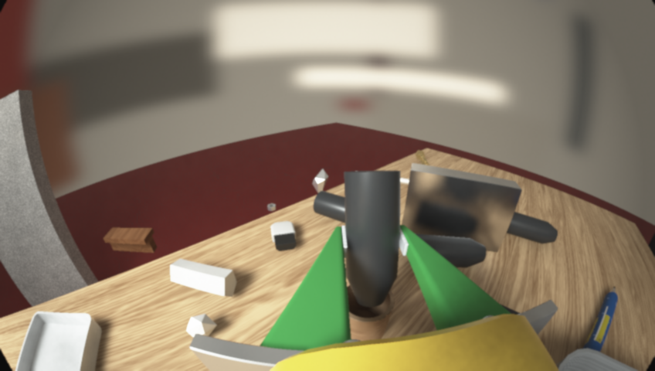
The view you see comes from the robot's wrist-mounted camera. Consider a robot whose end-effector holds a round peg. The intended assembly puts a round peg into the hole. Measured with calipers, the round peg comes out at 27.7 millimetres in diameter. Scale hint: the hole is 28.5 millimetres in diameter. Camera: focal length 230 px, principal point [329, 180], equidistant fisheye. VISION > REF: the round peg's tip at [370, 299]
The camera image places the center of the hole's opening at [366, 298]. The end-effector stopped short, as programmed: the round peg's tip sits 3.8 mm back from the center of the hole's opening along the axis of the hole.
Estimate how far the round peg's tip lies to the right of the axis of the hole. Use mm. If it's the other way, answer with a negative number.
2
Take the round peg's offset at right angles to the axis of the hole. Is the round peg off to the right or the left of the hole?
It's off to the right.
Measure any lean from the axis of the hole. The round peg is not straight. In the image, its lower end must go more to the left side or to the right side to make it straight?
left
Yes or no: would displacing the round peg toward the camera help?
No
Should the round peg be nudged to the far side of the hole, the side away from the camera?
Yes
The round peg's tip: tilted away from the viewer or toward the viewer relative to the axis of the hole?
toward
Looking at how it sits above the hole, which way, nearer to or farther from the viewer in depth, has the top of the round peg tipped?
Away from the viewer
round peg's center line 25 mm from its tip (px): [372, 260]
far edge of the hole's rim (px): [369, 280]
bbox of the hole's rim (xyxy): [342, 280, 390, 318]
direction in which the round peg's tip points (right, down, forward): [0.03, 1.00, 0.06]
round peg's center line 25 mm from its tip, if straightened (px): [376, 269]
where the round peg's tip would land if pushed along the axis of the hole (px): [369, 303]
